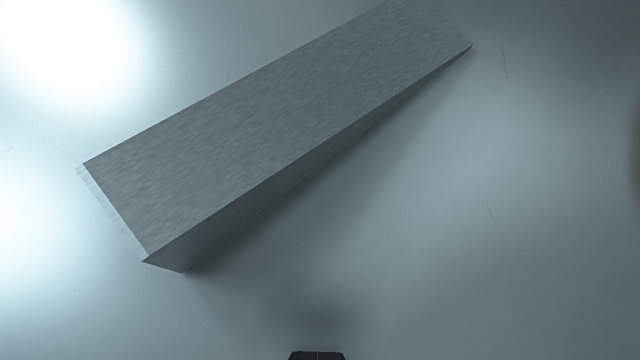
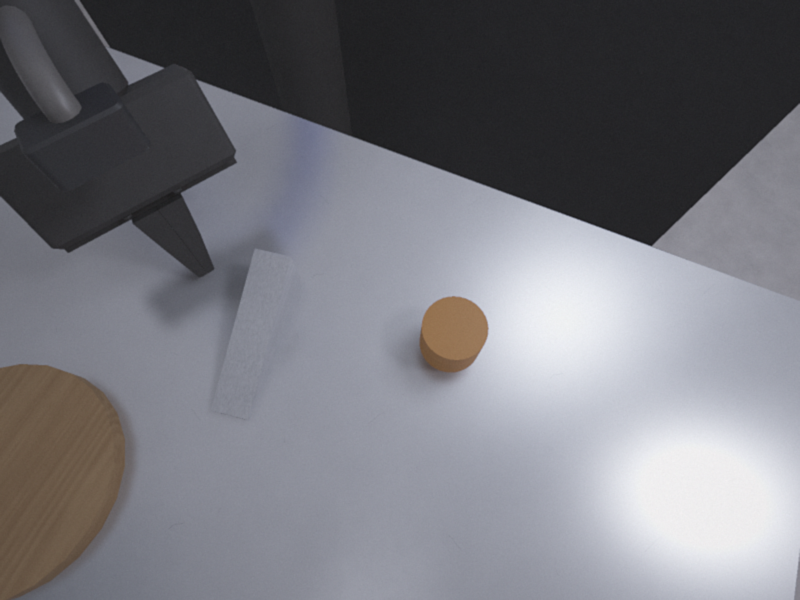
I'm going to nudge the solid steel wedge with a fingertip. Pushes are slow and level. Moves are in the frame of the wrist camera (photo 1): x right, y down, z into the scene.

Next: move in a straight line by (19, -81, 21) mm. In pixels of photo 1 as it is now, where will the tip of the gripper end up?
(381, 60)

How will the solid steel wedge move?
It slides, and turns counterclockwise by about 15° (seen from above).
